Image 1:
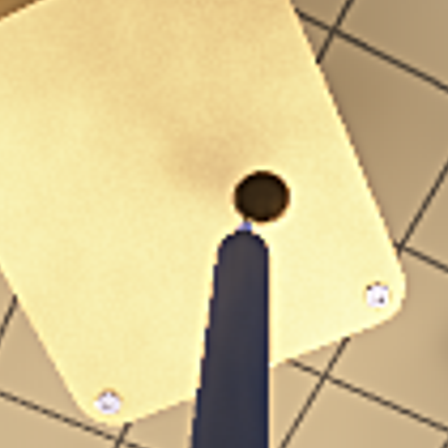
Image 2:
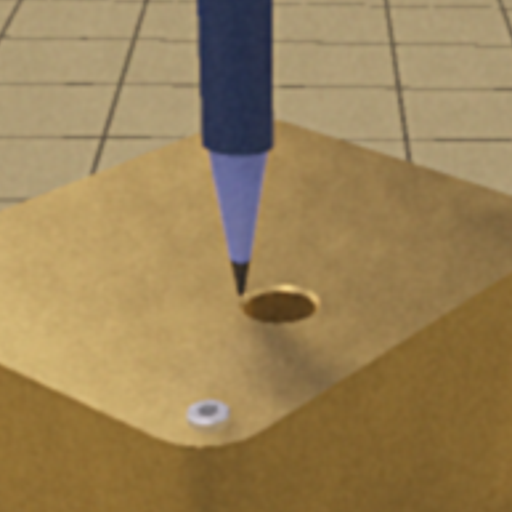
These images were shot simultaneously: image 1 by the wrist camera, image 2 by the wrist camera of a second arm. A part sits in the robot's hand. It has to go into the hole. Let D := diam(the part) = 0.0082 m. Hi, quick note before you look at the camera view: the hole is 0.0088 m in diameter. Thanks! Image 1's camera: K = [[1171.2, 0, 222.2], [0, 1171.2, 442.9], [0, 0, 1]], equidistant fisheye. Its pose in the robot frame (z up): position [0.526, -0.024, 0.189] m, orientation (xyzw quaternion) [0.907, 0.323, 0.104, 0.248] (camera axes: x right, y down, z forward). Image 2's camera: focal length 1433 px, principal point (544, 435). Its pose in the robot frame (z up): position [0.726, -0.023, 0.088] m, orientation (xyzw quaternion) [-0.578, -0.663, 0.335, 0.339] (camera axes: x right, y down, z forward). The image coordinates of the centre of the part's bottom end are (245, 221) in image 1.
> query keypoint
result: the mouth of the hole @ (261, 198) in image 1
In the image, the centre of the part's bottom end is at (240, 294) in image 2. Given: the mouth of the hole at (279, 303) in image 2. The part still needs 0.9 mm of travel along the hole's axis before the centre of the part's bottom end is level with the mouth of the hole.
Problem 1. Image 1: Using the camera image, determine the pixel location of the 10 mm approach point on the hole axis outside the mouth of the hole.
(265, 218)
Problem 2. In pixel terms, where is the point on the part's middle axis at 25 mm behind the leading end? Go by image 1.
(242, 269)
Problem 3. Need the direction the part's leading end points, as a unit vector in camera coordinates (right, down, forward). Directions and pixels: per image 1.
[0.04, -0.46, 0.89]
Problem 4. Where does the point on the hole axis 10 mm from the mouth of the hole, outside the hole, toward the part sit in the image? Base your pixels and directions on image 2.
(276, 228)
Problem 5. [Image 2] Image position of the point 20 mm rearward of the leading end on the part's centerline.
(237, 132)
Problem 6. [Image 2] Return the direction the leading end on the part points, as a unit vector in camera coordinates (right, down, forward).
[-0.08, 0.88, 0.47]
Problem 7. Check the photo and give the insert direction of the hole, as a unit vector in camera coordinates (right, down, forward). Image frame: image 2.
[-0.06, 0.84, 0.55]
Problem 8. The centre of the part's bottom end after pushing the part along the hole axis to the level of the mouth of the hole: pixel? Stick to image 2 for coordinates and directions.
(241, 301)
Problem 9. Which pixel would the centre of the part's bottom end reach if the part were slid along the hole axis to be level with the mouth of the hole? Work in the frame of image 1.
(245, 219)
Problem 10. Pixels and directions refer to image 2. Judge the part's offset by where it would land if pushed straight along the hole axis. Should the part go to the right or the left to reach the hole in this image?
The right
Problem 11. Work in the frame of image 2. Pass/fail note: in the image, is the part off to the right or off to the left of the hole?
Off to the left
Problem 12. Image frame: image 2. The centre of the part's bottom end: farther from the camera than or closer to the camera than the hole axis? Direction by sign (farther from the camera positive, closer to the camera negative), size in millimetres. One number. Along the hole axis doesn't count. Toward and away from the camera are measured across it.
1.0
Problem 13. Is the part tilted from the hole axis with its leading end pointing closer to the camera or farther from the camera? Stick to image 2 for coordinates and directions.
Closer
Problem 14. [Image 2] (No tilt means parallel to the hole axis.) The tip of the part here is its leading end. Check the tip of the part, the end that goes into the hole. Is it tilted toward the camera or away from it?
Toward the camera
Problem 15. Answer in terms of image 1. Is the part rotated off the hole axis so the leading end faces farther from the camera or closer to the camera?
Farther
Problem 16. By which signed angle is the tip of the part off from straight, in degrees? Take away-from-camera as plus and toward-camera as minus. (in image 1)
+4°
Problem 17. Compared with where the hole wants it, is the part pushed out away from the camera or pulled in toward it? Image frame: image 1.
Pushed out
